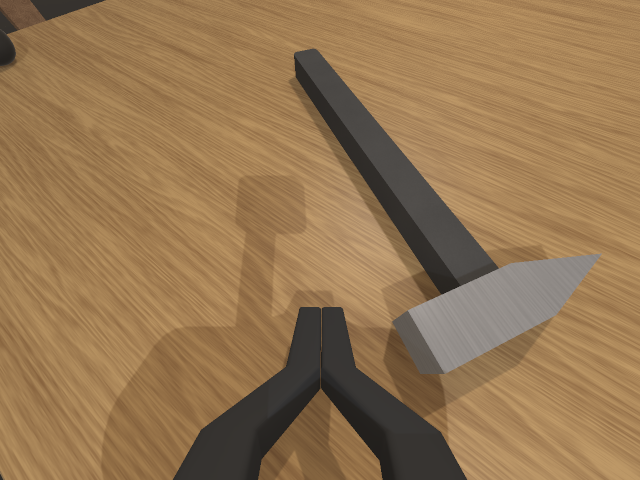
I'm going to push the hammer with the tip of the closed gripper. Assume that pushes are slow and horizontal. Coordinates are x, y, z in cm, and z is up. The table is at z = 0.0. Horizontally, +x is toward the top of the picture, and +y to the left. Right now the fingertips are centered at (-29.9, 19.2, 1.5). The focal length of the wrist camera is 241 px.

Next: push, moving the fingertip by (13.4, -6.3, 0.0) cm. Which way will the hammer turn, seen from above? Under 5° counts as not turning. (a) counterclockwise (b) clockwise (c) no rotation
b
